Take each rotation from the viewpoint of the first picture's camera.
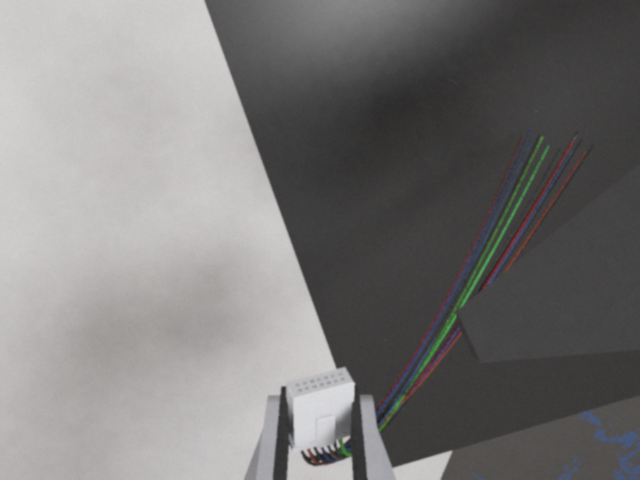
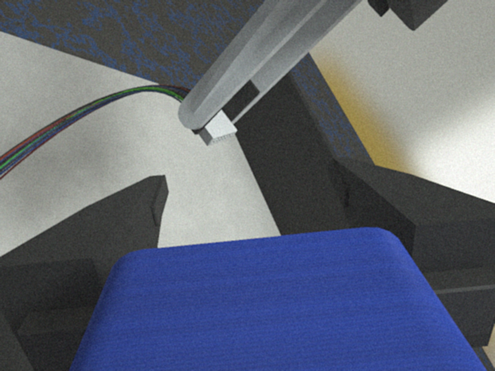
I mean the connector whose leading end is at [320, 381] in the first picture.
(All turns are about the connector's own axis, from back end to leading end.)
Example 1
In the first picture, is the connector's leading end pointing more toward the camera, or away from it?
Toward
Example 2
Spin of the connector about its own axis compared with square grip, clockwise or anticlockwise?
Anticlockwise
